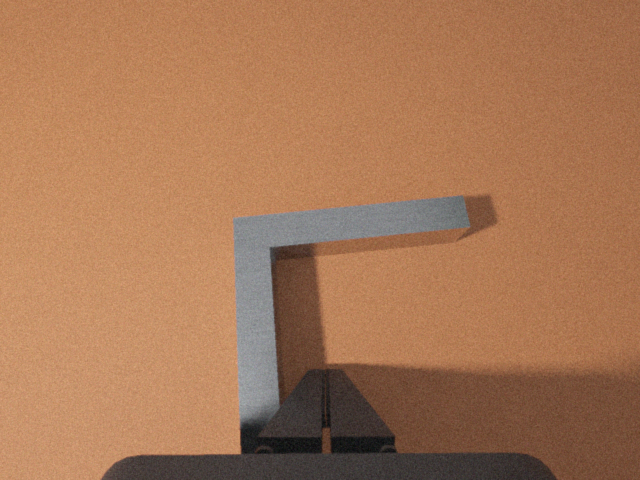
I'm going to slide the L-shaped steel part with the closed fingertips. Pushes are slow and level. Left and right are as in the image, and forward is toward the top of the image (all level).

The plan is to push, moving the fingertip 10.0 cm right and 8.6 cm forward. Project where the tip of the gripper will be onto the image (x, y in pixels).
[527, 189]

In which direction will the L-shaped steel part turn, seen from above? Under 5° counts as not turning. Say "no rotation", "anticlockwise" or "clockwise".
no rotation

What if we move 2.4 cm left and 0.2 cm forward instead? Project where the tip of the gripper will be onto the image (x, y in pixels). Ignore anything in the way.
[269, 369]

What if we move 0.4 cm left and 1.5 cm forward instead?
[316, 339]

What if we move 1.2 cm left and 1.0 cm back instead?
[296, 400]
